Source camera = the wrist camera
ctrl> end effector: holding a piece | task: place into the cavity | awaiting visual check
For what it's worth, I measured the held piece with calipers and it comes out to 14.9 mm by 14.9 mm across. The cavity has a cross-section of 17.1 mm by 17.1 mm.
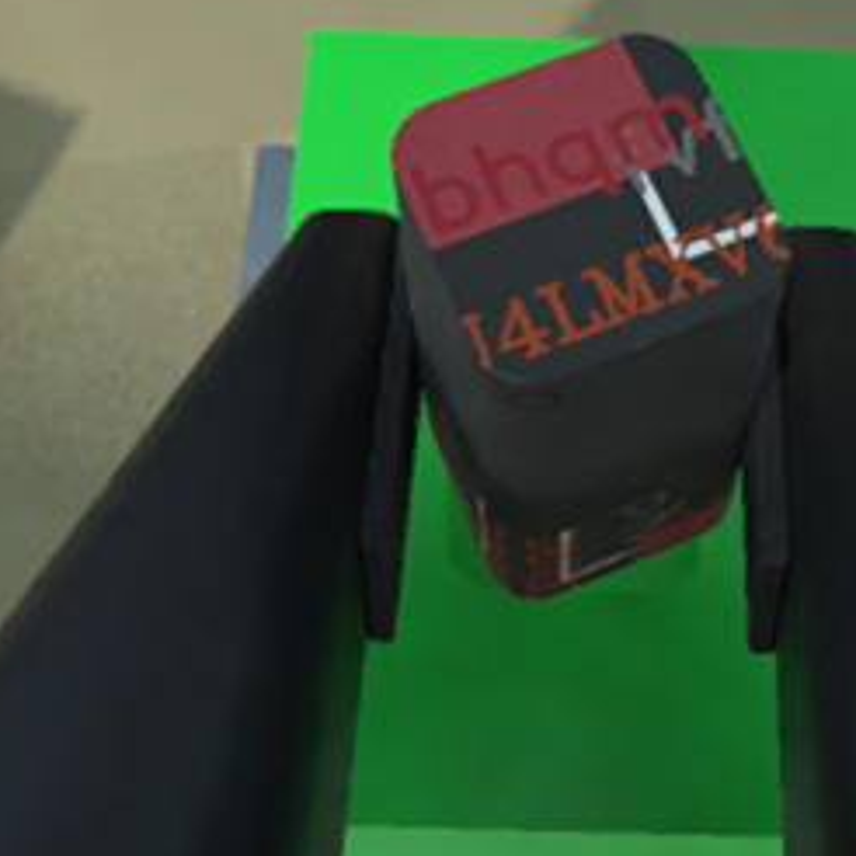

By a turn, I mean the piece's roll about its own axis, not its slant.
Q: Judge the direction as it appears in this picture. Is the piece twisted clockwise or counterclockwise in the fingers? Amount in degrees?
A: counterclockwise, 25°
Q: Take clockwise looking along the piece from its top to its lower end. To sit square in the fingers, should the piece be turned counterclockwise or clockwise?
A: clockwise
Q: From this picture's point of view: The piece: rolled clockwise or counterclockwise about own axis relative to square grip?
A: counterclockwise
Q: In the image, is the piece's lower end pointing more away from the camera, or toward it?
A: away
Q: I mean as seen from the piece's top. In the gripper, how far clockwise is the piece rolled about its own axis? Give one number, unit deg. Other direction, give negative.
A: -25
